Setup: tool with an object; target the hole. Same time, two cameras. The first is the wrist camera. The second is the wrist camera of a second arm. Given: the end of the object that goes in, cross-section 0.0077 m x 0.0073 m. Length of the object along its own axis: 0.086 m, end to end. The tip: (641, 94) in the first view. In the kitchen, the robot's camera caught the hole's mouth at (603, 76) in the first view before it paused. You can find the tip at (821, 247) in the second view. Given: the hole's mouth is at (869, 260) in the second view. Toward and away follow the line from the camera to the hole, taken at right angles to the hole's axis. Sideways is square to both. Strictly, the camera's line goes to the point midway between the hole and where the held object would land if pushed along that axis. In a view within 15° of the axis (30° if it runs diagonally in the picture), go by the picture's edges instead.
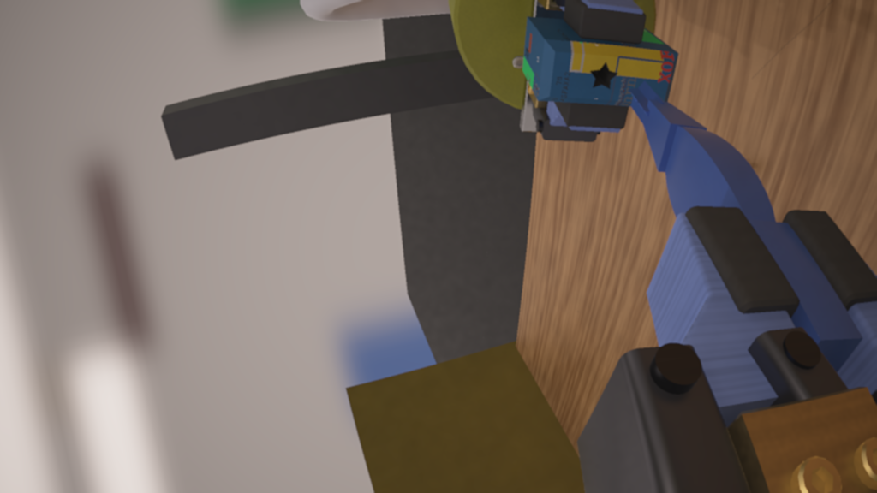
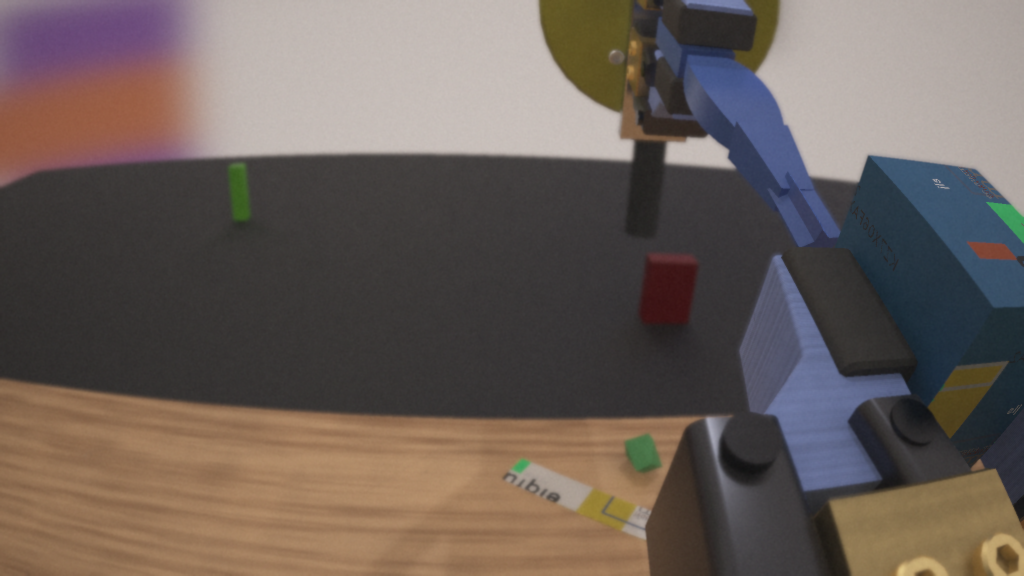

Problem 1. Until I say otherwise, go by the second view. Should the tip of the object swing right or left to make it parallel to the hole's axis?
Right
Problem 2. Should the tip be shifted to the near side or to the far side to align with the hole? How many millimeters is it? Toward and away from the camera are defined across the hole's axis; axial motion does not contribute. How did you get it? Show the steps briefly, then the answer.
The second view: tip at (821, 247), hole at (869, 260)
The first view: tip at (641, 94), hole at (603, 76)
Let g be the gap along the axis, d the offset away from the second view's camera, and s the offset to the right in the second view
s ≈ -4.9 mm
In the second view it looks 6.1 mm out along the axis: 0.76 g - 0.64 d - 0.03 s = 6.1
In the first view it looks 9.6 mm out along the axis: 0.47 g + 0.88 d - 0.06 s = 9.6
Solving: g = 11.5 mm, d = 4.4 mm
So: 4.4 mm to the near side
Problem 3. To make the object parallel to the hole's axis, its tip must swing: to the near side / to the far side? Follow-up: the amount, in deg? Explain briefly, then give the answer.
Tip at (821, 247)
50 mm back along its center line: (725, 92)
If it were straight, that would be at (726, 110)
The difference has a component of 15.6 px to the near side
At about 4.0 px/mm, that's 15.6 / 4.0 = 3.9 mm
Its rear end leans asin(3.9 / 50) = 4° that way, so its tip points to the far side
So: 4° to the near side
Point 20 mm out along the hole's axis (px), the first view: (629, 107)
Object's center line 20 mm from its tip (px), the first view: (667, 128)
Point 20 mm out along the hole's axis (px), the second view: (812, 181)
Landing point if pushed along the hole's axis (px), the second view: (851, 298)
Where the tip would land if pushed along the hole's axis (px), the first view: (626, 78)
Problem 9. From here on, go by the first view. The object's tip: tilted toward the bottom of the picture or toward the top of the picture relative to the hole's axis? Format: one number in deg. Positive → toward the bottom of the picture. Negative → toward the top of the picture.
1
